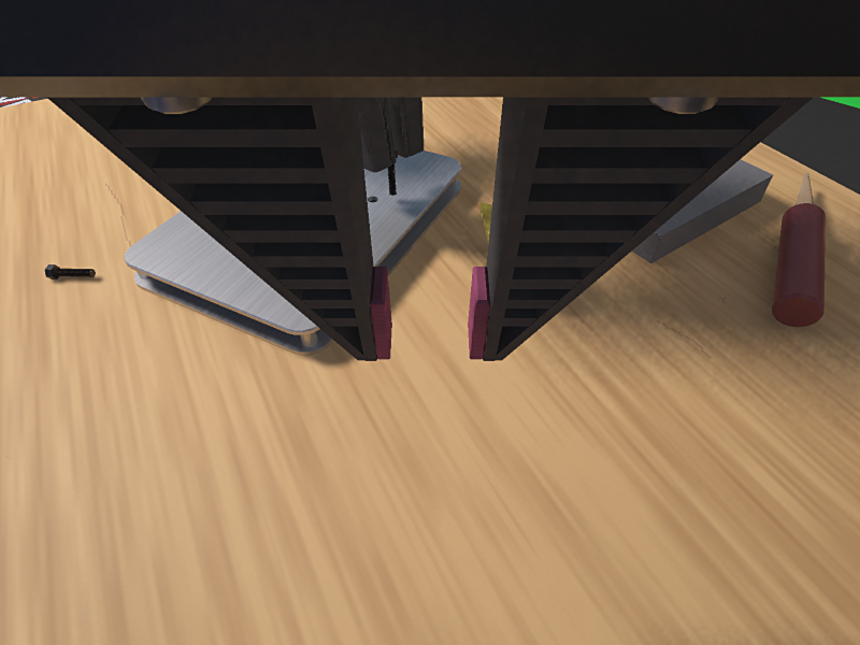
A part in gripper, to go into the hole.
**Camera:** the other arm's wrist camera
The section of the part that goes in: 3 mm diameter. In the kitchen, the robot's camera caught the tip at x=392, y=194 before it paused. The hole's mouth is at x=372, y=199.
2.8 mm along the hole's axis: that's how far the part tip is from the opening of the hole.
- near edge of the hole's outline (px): x=373, y=202
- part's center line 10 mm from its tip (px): x=391, y=168
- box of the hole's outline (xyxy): [367, 196, 378, 202]
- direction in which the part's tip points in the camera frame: [0.04, 0.90, 0.44]
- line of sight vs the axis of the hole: 56.6 degrees
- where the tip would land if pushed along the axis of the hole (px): x=393, y=200
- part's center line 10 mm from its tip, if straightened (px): x=391, y=171
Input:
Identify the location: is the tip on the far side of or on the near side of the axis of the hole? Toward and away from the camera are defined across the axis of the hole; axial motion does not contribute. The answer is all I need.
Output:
near side
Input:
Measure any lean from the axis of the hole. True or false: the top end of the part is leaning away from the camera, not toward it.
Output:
True
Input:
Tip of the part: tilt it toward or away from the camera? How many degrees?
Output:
Away, 20.0°
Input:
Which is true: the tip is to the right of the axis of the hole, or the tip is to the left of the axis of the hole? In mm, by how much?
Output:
7.8 mm right
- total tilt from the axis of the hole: 20.0 degrees
